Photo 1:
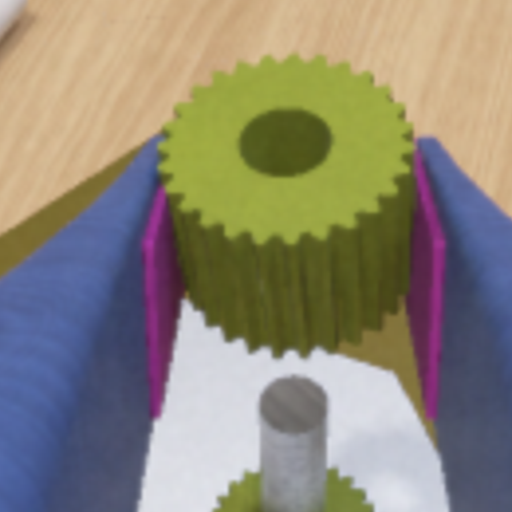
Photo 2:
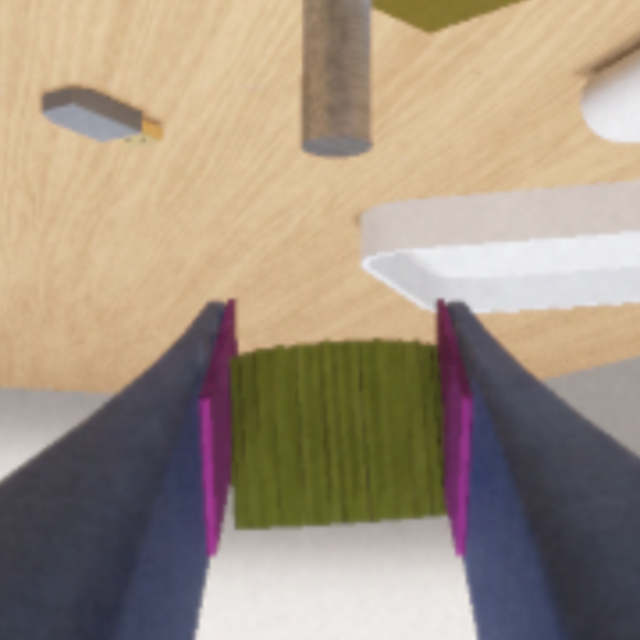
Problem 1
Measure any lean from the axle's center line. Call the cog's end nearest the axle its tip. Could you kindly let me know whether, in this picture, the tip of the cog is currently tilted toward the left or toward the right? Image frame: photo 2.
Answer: The tip is tilted toward the left.
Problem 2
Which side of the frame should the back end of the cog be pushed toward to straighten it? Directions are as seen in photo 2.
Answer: Left
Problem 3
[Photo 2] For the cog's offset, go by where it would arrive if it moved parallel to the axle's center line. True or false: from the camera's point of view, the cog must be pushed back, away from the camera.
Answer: False
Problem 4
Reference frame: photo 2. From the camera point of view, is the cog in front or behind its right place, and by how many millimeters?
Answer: Behind, 3 mm
